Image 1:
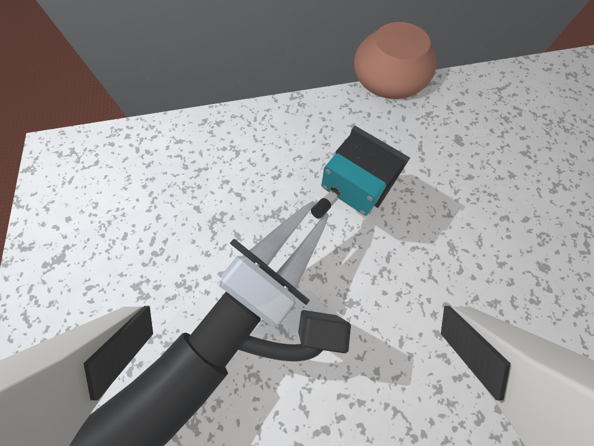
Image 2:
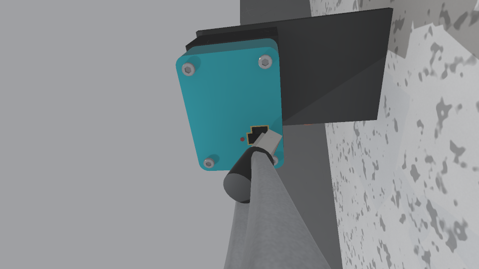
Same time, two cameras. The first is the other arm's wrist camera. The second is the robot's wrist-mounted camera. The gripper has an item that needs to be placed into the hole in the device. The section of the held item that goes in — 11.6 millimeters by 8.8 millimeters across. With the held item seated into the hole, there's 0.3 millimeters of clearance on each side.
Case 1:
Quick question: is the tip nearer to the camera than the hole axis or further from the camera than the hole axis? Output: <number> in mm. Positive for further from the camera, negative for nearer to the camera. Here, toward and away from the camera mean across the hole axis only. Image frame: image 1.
5

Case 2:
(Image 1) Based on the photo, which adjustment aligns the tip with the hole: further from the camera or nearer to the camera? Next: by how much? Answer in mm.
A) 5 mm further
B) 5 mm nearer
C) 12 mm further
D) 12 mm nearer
B

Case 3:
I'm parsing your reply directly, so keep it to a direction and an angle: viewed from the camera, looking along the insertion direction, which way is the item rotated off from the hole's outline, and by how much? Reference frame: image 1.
clockwise 24°

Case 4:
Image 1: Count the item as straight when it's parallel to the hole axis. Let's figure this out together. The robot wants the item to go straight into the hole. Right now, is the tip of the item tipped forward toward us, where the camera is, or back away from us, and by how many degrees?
Back away from us, 20 degrees.

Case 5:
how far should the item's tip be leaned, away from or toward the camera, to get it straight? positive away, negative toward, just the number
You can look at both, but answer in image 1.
-20°
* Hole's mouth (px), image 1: [335, 191]
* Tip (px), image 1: [332, 196]
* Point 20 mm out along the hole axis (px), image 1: [324, 204]
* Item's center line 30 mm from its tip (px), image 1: [318, 211]
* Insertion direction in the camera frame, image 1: [0.61, -0.73, 0.29]
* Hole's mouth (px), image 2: [260, 138]
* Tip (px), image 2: [271, 141]
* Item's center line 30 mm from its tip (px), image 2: [243, 182]
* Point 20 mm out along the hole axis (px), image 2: [259, 163]
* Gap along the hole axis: 4 mm
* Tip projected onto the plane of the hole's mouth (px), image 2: [271, 137]
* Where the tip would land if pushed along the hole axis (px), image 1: [335, 193]

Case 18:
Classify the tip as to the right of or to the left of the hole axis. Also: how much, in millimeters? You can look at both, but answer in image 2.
Right, 5 mm
